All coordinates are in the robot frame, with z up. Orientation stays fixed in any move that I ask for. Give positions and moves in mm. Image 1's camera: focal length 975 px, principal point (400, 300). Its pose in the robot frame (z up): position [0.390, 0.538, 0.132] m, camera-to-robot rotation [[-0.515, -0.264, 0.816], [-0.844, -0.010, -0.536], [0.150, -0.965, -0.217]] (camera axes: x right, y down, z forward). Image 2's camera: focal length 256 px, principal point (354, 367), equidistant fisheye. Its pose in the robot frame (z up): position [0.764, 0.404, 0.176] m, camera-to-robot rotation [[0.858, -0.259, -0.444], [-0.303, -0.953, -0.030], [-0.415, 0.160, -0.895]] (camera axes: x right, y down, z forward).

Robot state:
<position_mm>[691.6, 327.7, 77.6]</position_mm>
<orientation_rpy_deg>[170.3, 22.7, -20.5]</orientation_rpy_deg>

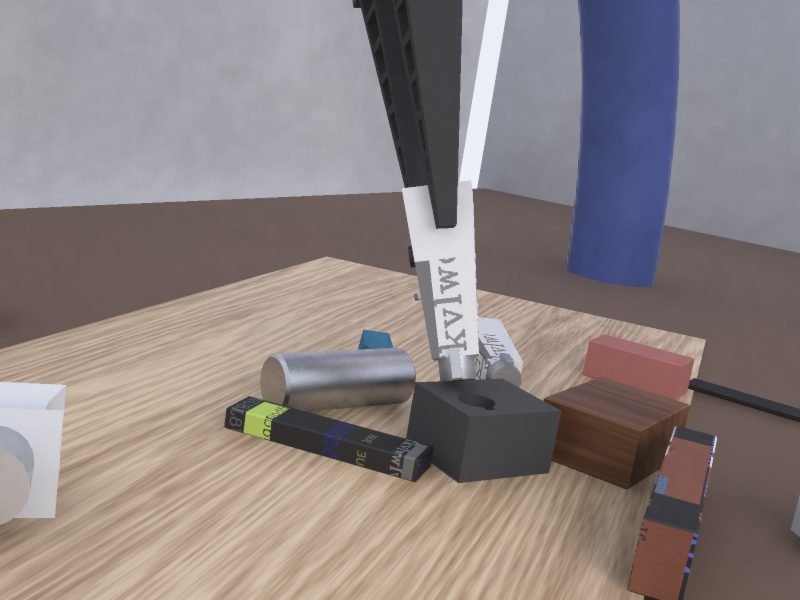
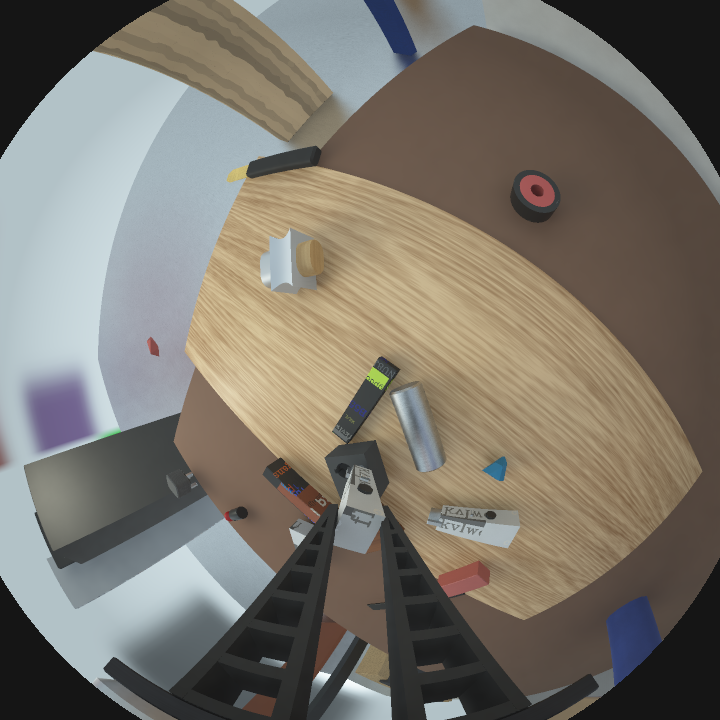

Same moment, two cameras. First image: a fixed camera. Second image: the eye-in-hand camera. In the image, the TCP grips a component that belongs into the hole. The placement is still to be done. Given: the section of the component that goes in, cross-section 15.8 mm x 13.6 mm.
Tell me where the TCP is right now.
[691.6, 327.7, 77.6]
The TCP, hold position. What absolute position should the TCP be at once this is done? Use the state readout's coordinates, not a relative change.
[691.6, 327.7, 77.6]
